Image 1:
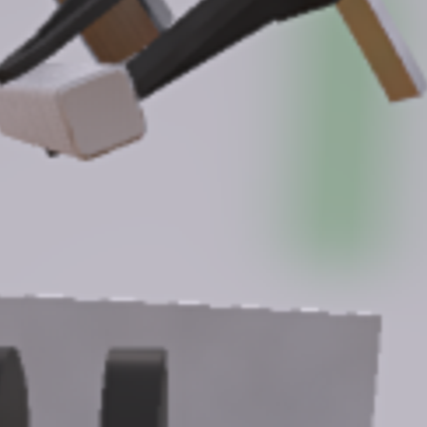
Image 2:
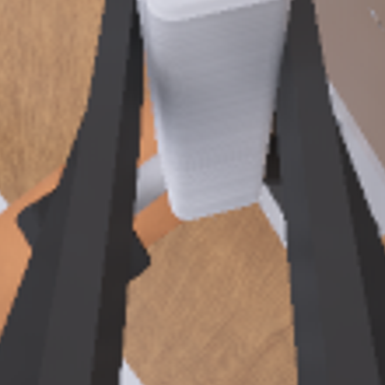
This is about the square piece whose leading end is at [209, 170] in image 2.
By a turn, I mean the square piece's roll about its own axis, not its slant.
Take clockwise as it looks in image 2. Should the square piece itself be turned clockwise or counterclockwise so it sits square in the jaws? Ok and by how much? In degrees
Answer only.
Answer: clockwise, 14.1 degrees
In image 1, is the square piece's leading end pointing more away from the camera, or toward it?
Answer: toward
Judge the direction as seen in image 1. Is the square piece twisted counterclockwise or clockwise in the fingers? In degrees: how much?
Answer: clockwise, 14.1 degrees
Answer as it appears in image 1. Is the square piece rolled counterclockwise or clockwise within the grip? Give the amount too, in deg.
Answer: clockwise, 14.1 degrees
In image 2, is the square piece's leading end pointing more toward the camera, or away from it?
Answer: away
